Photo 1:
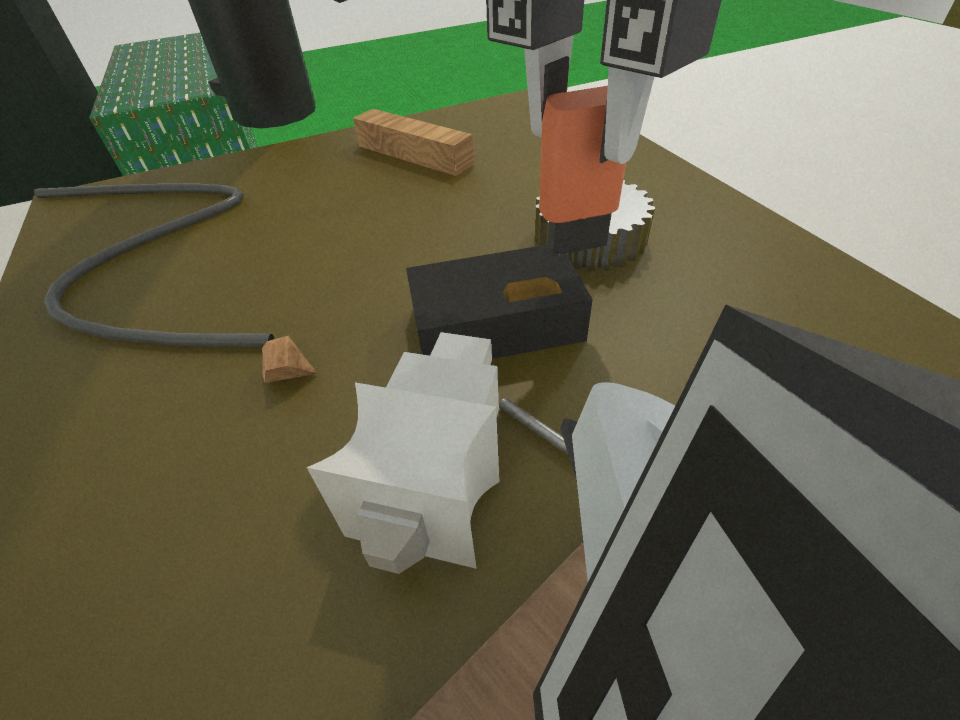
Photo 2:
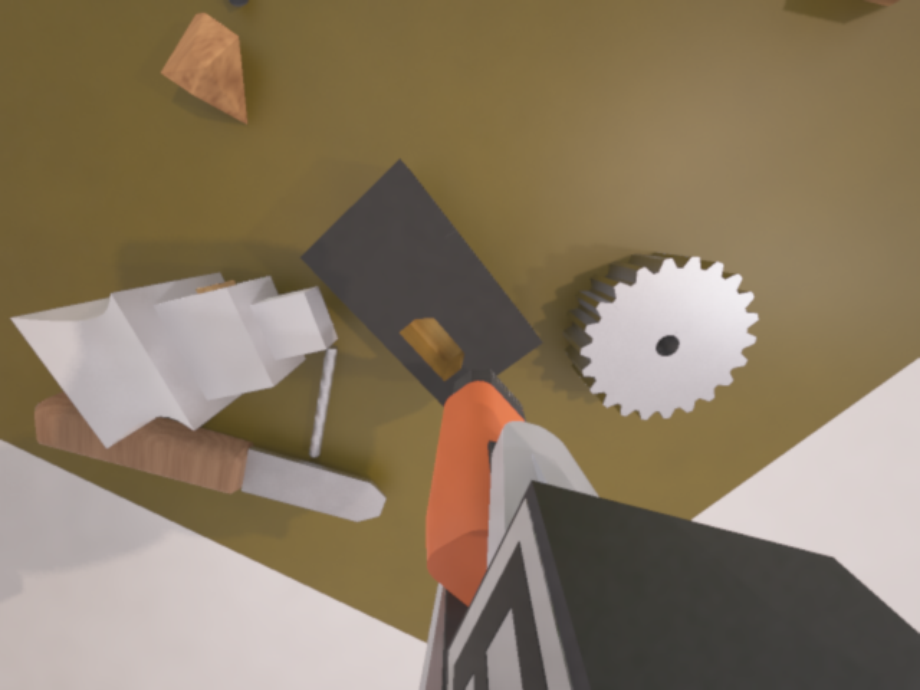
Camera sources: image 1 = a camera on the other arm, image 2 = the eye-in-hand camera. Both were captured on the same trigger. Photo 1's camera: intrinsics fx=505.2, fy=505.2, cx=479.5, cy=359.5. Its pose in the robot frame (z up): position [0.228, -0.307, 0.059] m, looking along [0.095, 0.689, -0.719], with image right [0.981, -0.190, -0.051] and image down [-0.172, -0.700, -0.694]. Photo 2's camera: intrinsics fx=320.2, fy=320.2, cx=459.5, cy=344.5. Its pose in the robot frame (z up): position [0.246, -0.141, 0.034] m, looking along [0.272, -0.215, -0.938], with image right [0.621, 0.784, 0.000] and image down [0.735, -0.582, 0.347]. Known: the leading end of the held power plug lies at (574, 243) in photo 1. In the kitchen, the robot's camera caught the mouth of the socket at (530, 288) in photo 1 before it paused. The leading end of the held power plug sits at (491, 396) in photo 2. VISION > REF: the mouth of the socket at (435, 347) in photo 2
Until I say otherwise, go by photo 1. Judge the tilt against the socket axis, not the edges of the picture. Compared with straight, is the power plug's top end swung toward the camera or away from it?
The top end is swung toward the camera.
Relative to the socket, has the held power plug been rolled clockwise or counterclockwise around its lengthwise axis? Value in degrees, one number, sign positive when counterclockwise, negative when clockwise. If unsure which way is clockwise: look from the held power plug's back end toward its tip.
1.2
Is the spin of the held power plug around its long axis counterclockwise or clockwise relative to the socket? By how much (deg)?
Counterclockwise, 1.2 degrees
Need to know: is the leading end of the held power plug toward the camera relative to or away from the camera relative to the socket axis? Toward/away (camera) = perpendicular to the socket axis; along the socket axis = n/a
Away
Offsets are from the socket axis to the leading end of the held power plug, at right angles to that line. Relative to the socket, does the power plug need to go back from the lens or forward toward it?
Forward toward the lens, 12 mm.
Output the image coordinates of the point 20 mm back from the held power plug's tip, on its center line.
(580, 191)
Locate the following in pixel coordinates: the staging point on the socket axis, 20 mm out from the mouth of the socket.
(532, 240)
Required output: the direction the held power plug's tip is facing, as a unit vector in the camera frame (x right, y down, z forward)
[0.06, 0.66, 0.75]
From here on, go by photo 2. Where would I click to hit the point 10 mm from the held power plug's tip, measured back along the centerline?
(493, 417)
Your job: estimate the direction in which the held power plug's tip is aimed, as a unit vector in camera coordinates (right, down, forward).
[0.04, -0.36, 0.93]
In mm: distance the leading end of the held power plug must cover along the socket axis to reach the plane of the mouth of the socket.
12 mm
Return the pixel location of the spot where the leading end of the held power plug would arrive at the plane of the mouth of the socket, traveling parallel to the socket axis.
(488, 377)
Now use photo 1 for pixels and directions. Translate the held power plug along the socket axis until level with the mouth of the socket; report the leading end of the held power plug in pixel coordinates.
(572, 271)
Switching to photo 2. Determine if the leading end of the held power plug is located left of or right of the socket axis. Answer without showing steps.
Right
